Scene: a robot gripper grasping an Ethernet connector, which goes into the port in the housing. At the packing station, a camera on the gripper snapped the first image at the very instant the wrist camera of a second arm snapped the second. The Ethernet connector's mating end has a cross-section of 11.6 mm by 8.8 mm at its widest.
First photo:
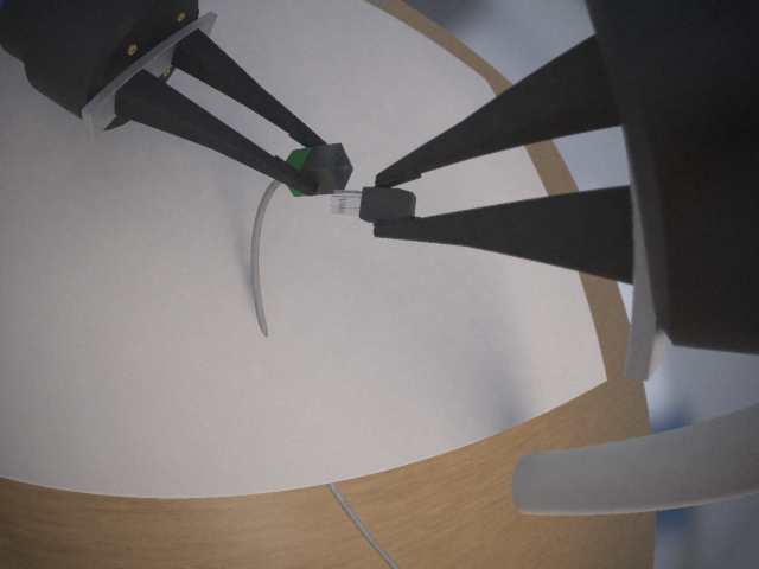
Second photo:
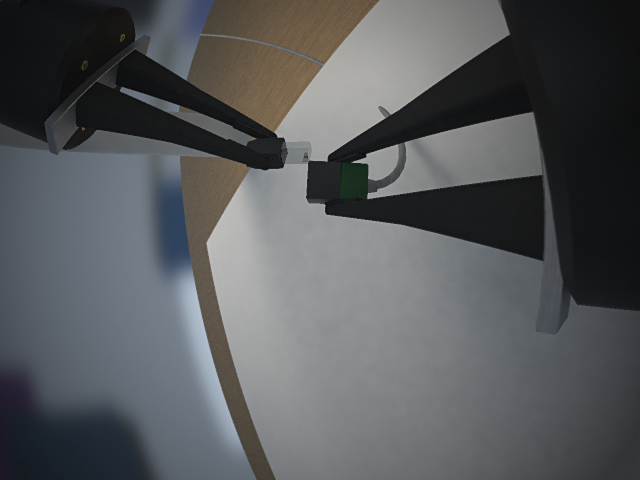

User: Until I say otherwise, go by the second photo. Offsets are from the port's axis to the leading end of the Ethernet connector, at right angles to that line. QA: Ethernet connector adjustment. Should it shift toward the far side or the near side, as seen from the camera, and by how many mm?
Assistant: Near side, 10.5 mm
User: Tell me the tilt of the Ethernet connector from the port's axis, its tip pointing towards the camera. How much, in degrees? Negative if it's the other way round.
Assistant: 7
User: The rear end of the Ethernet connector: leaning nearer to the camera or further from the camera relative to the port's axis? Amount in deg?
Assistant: Further, 7°
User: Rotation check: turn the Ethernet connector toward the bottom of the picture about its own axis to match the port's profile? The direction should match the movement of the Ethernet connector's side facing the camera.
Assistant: Yes
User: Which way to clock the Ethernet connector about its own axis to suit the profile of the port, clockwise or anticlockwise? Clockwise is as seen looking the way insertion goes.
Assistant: Clockwise
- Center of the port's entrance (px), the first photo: (341, 168)
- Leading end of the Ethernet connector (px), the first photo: (334, 203)
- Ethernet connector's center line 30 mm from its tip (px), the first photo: (397, 207)
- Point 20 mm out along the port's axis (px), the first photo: (378, 165)
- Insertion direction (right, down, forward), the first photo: [-0.92, -0.07, 0.39]
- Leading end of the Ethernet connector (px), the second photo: (309, 152)
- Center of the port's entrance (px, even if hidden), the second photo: (308, 182)
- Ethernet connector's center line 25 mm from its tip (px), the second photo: (267, 153)
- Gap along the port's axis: 0.8 mm
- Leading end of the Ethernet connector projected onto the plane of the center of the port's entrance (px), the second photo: (311, 152)
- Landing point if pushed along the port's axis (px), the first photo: (333, 203)
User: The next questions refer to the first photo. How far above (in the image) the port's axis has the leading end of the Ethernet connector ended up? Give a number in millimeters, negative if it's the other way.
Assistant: -16.8
